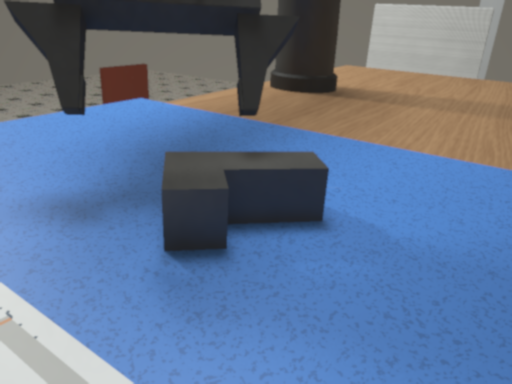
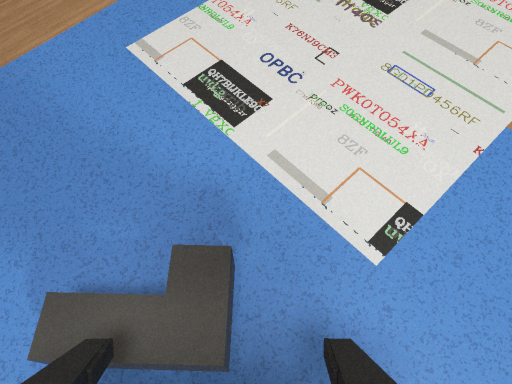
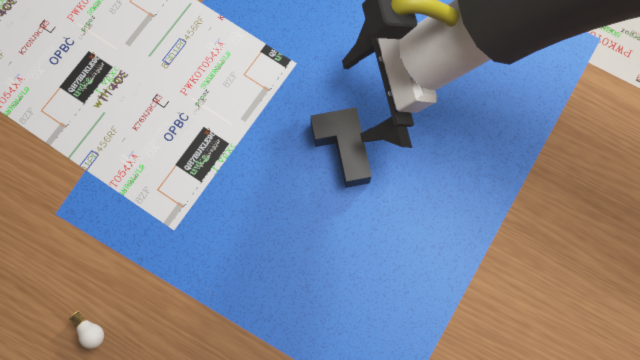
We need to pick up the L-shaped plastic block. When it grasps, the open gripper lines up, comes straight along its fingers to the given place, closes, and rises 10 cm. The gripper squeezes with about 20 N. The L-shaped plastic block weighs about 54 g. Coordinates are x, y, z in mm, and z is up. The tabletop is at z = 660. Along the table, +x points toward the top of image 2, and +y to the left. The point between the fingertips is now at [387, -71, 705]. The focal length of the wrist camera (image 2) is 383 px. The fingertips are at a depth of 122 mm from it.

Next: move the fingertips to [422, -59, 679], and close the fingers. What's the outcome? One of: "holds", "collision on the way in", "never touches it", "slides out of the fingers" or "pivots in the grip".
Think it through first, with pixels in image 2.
Open fingertips: [123, 266] and [280, 266]
Their height above the table: 19 mm
Way in: clear.
The fingers overlap it by 12 mm from their tips.
Width at the pads: 24 mm
Once gripped, the pads press on it head-on.
Weight: about 54 g
Center of mass: [155, 320]
The pads can hold that.
Answer: holds

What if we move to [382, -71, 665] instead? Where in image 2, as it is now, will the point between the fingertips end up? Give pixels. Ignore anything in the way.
[227, 372]

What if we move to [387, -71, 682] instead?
[224, 352]

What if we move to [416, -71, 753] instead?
[205, 193]

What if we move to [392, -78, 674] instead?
[244, 342]

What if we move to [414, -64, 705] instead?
[203, 265]

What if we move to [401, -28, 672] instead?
[125, 320]
